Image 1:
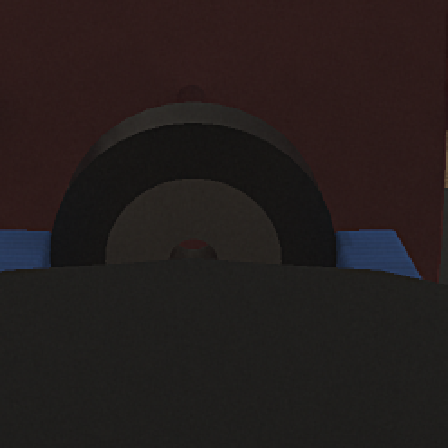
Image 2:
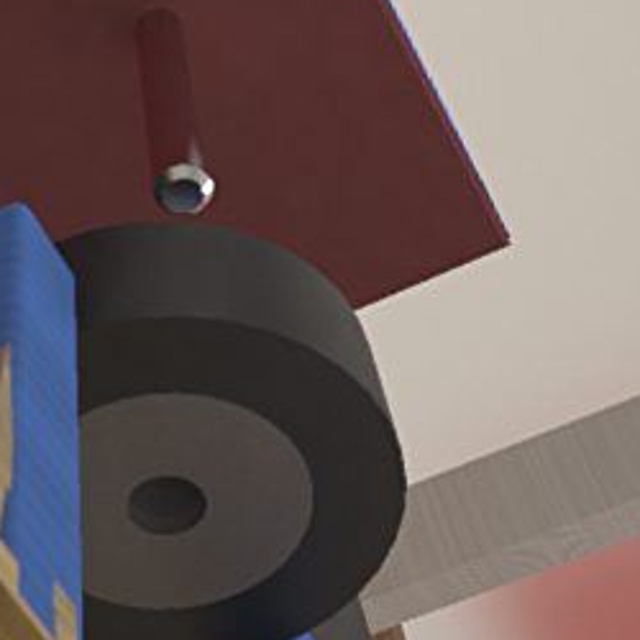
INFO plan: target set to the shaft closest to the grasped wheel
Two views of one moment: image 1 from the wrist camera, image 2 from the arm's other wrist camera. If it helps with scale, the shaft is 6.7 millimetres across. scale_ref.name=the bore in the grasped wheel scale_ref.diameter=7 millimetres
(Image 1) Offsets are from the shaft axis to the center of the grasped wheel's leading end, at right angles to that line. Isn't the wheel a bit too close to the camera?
No
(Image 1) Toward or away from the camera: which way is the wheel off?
Away from the camera
